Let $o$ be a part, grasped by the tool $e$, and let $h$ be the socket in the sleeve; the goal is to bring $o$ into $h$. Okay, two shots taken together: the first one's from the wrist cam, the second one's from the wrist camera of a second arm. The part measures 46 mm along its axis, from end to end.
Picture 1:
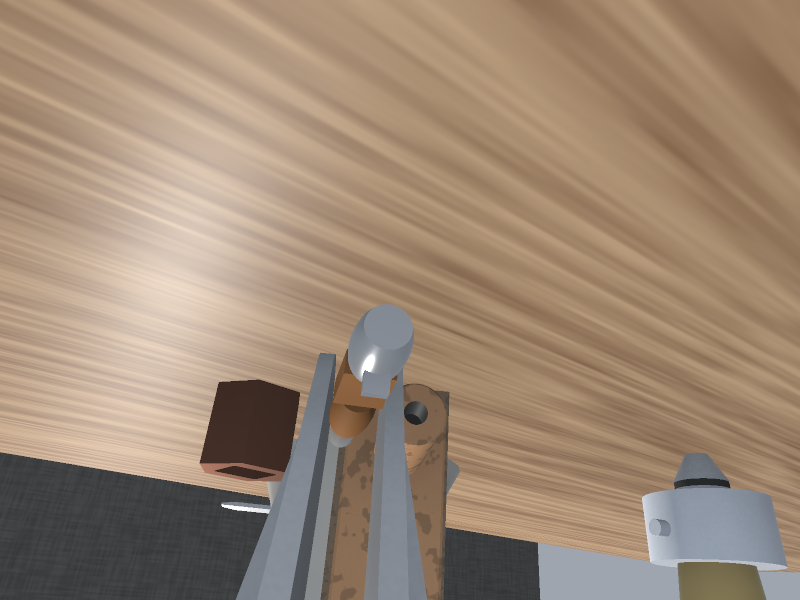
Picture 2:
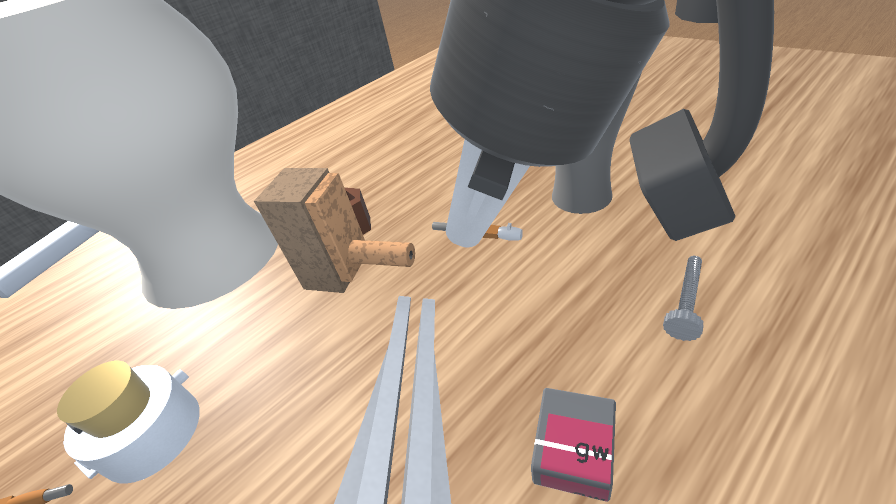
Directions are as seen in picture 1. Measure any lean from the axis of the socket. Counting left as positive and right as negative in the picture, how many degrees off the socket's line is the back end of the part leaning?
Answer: -5.5°
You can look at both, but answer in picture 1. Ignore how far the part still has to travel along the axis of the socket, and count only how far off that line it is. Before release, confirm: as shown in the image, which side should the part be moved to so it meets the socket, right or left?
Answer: Right
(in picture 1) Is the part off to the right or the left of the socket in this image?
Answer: The left
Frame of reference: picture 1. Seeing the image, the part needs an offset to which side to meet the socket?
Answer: The right
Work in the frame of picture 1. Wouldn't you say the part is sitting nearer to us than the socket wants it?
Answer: Yes
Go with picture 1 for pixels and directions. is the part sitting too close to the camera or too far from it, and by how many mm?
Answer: too close to the camera, 10 mm
